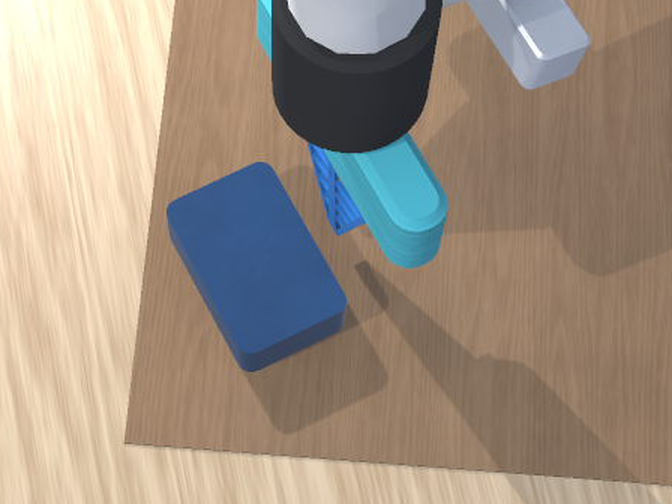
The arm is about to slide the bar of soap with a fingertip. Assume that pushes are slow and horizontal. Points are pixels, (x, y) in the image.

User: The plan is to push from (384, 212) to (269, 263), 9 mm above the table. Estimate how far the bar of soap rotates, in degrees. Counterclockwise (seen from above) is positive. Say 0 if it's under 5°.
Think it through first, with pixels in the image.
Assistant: In the image, it goes mostly left.
The center of mass is at (255, 266).
The push's line passes through the center of mass.
Pushing left, through the center of mass, slides it with almost no turn.
Answer: 0
